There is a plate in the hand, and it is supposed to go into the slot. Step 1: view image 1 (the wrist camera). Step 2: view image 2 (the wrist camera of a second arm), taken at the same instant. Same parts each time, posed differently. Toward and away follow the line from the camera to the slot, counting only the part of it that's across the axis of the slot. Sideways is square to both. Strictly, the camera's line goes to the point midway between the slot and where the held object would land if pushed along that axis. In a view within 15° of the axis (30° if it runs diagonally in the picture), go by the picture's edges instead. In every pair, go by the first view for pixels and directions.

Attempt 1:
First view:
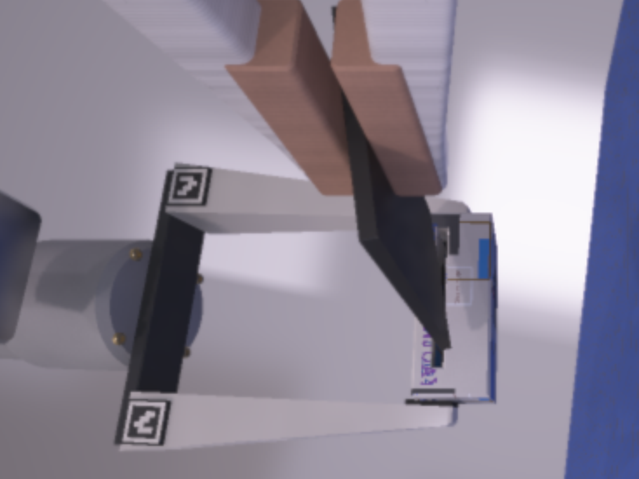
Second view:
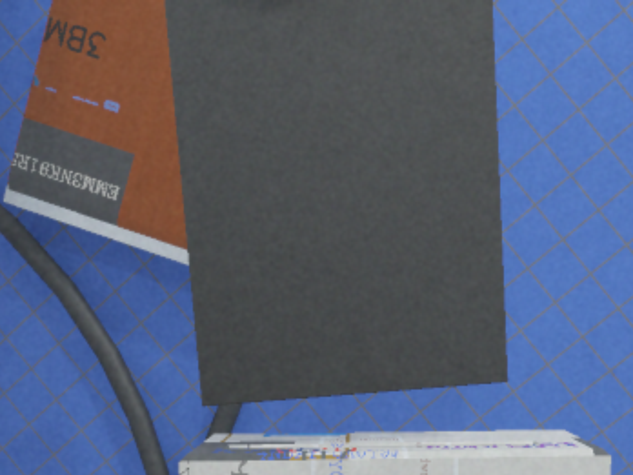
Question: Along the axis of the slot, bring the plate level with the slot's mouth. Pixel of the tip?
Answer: (439, 285)

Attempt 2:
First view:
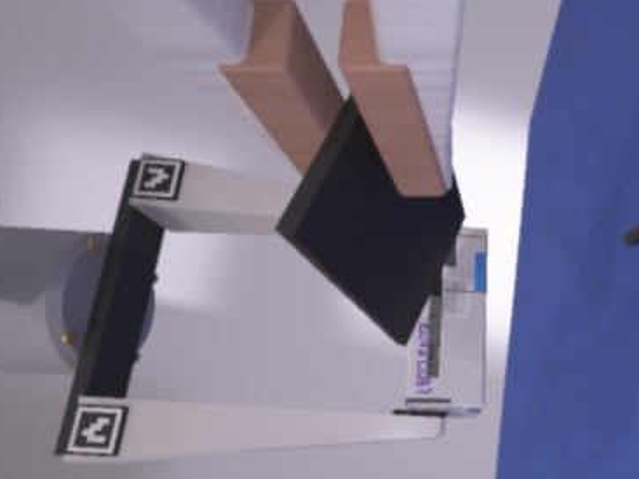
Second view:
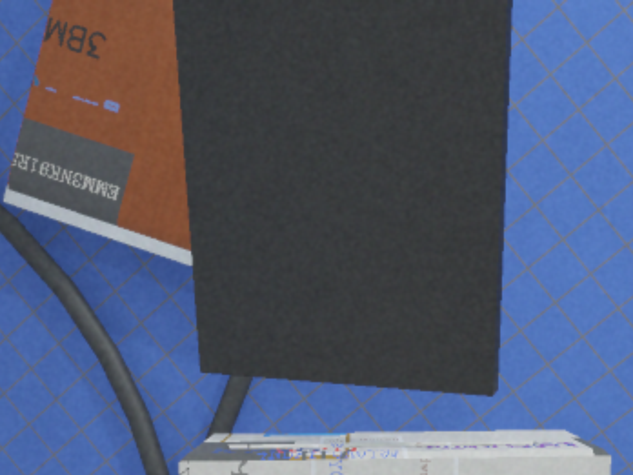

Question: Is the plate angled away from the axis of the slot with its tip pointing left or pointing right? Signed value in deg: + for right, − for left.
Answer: 10.2

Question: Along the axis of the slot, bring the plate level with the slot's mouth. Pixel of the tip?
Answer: (432, 287)

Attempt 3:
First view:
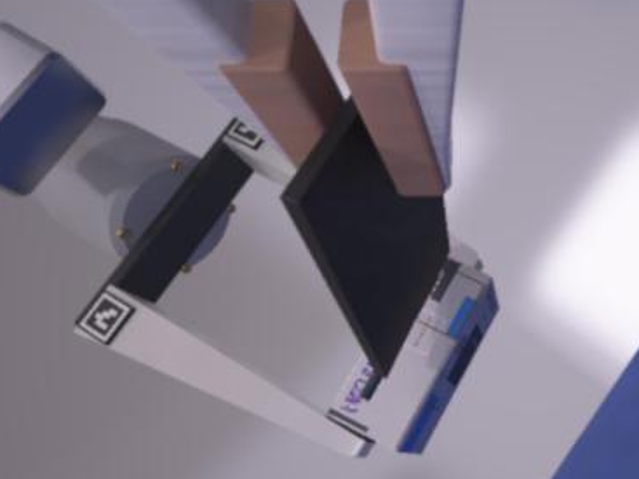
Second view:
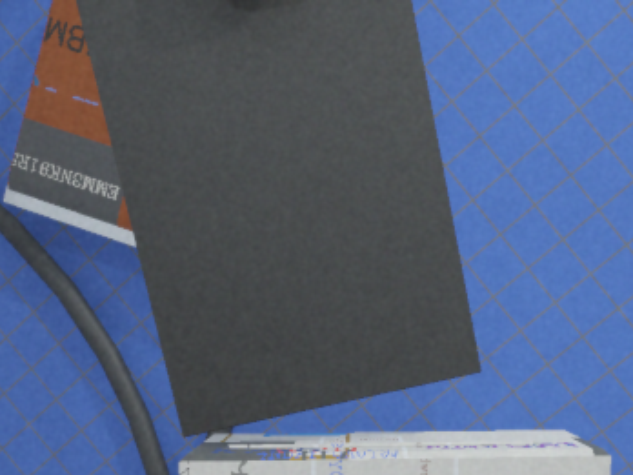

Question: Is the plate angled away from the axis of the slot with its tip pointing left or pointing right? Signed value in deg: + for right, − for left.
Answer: -4.4

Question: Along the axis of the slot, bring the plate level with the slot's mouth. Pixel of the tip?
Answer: (419, 315)

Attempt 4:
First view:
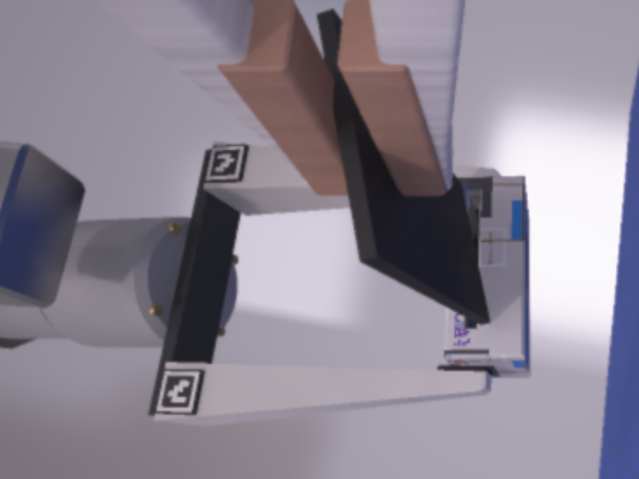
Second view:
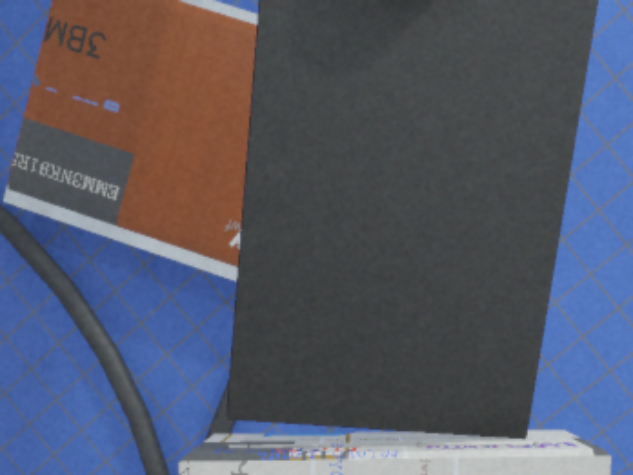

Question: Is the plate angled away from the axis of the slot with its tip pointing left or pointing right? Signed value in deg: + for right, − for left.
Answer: 8.3

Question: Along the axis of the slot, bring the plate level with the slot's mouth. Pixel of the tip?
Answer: (472, 256)

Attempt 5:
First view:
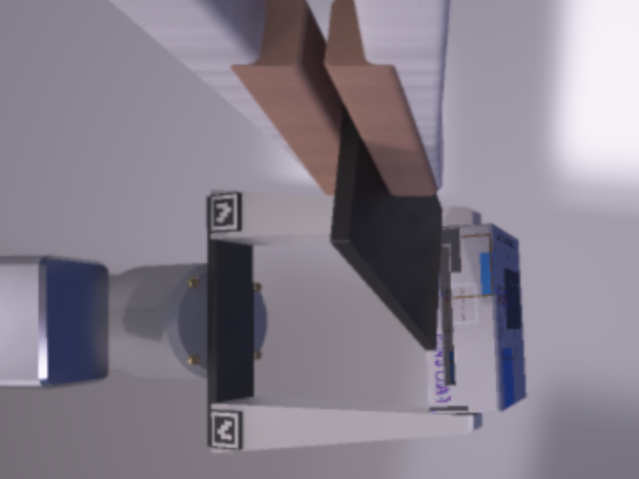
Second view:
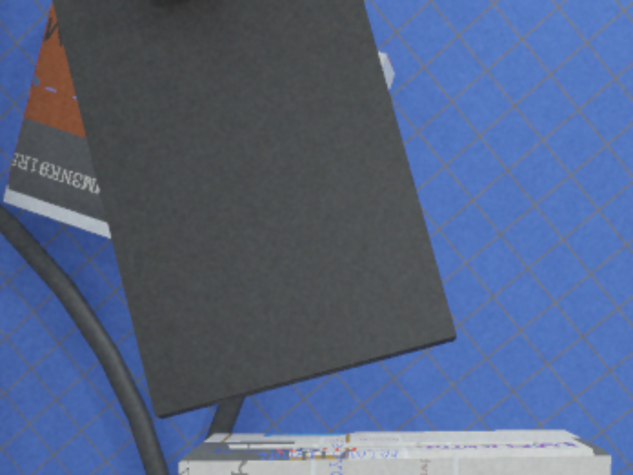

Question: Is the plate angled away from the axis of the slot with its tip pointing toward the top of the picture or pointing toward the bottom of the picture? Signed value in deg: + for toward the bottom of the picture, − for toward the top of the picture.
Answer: 16.0

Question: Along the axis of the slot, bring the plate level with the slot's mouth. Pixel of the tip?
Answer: (446, 280)

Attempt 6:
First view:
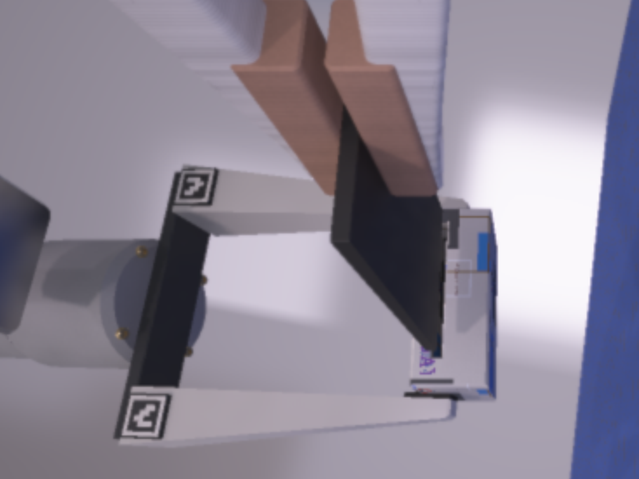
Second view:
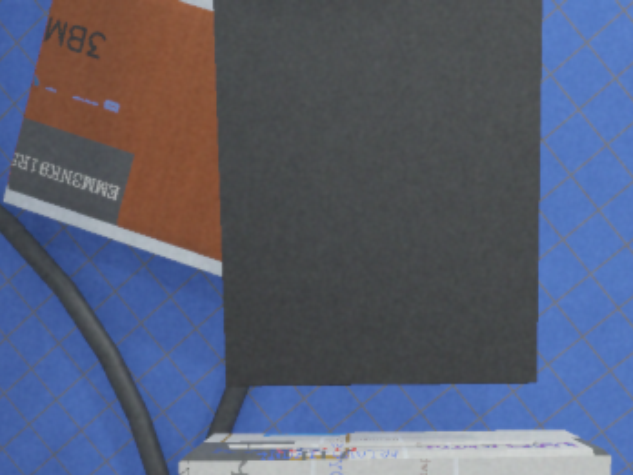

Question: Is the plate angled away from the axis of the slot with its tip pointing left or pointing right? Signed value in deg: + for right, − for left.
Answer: 0.0

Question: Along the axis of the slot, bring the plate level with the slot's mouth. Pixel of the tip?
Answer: (439, 287)
